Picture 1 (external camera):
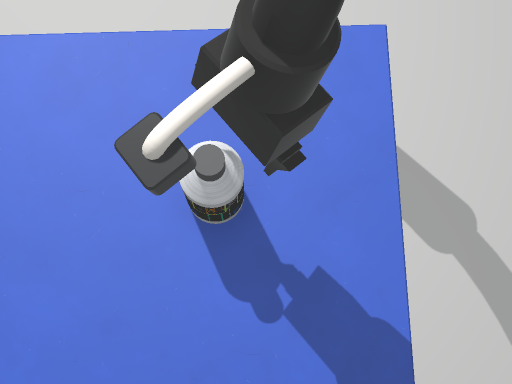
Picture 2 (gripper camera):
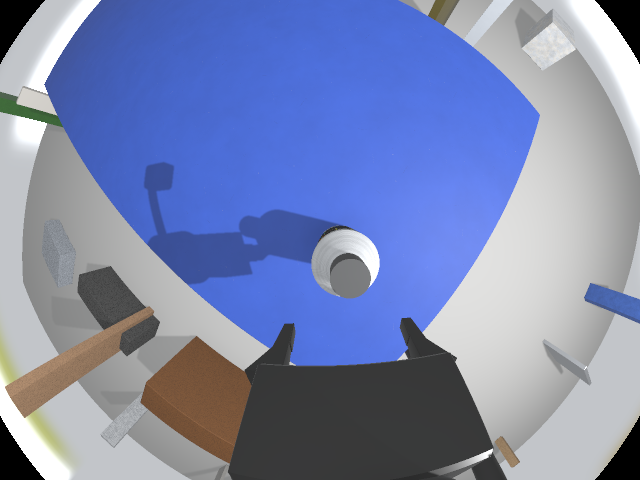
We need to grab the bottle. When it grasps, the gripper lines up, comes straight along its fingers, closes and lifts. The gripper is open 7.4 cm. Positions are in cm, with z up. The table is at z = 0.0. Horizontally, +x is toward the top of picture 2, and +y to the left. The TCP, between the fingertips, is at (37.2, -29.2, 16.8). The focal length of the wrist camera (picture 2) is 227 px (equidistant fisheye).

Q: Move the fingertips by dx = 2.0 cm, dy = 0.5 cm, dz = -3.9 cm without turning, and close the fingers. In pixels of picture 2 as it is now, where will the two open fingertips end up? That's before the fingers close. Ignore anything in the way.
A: (295, 284) and (384, 280)

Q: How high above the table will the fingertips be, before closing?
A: 13.0 cm

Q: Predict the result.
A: It slips out of the fingers as they lift.

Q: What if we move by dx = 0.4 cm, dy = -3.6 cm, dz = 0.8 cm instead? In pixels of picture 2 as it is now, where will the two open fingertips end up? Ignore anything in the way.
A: (348, 329) and (451, 318)

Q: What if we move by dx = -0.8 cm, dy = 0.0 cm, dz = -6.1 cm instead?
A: (304, 306) and (381, 302)
